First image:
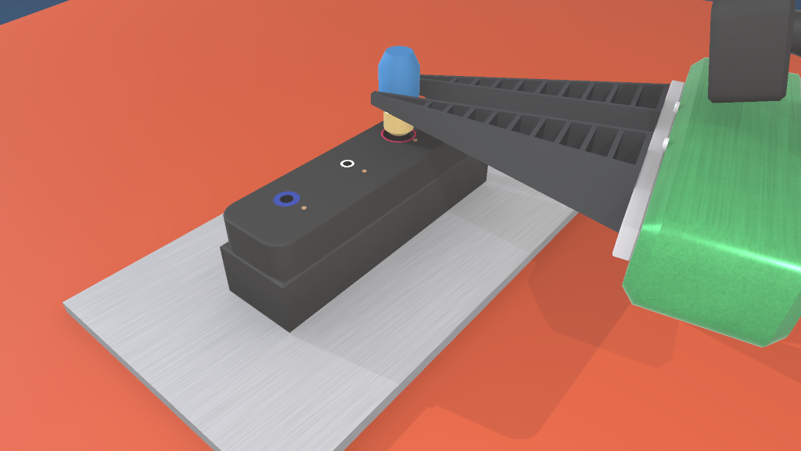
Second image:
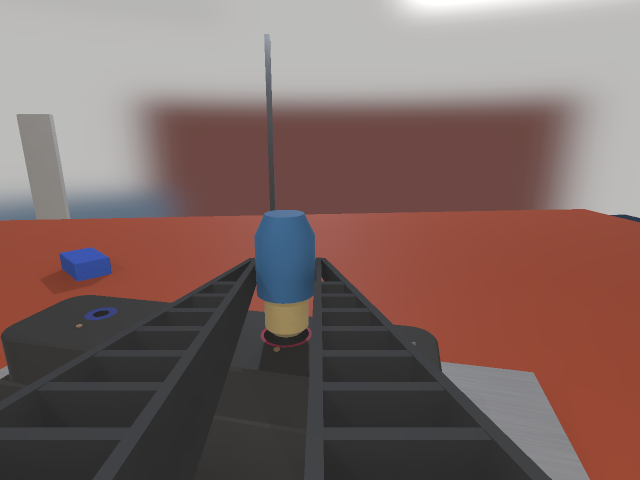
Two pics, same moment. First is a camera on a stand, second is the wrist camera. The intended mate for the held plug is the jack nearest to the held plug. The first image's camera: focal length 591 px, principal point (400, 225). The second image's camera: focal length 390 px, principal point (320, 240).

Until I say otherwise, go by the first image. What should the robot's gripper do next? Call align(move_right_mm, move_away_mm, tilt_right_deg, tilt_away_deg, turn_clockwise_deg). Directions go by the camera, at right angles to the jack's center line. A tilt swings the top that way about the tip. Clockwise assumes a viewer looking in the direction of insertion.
align(-0.1, -0.3, 0, 0, 0)
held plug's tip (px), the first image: (398, 130)
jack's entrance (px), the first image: (398, 133)
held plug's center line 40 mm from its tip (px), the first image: (399, 51)
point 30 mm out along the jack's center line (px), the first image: (399, 76)
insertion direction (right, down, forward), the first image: [-0.01, 0.79, 0.61]
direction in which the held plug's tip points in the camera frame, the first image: [-0.01, 0.79, 0.61]
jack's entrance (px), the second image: (286, 333)
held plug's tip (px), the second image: (287, 329)
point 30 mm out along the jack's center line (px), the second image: (284, 249)
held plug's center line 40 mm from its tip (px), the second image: (284, 214)
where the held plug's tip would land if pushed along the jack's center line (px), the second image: (287, 333)
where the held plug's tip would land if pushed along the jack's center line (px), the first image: (398, 133)
